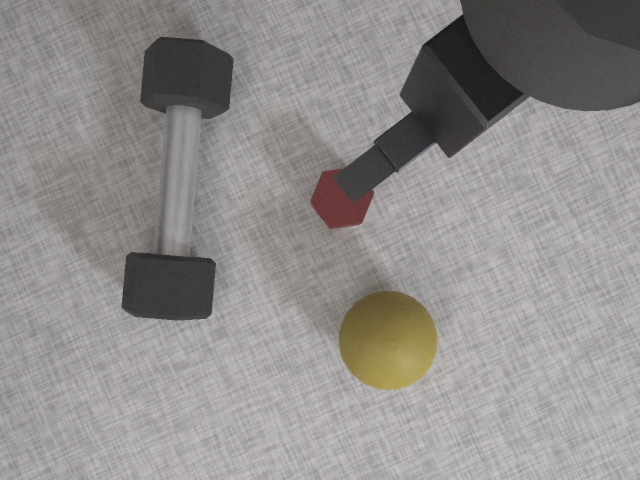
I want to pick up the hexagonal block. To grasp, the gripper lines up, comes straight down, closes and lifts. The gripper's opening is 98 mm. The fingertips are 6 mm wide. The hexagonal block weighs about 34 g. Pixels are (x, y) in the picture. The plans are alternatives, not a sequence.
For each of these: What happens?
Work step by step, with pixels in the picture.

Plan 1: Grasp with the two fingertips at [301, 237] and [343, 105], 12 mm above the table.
Way in: clear.
The fingers overlap it by 17 mm from their tips.
They only catch its edge, so the first finger pushes it aside.
Answer: A finger catches its edge, and pushes it aside.

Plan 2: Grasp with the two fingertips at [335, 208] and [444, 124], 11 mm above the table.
Way in: a finger hits the hexagonal block at [337, 209].
Answer: A finger hits the hexagonal block on the way in.

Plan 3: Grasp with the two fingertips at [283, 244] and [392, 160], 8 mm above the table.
Way in: clear.
The fingers overlap it by 22 mm from their tips.
Width at the pads: 38 mm
Once gripped, the pads press on it head-on.
Weight: about 34 g
Center of mass: [341, 199], 1 mm horizontally from the middle of where it's gripped
The pads can hold that.
Answer: It's held firmly, and lifts cleanly.

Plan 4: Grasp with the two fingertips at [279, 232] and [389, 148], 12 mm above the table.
Way in: clear.
The fingers overlap it by 17 mm from their tips.
Width at the pads: 37 mm
Once gripped, the pads press on it head-on.
Weight: about 34 g
Center of mass: [341, 199], 8 mm horizontally from the middle of where it's gripped
The pads can hold that.
Answer: It's held firmly, and lifts cleanly.

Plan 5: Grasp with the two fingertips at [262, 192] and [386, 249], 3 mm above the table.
Way in: clear.
The fingers overlap it by 26 mm from their tips.
They only catch its edge, so the first finger pushes it aside.
Answer: A finger catches its edge, and pushes it aside.
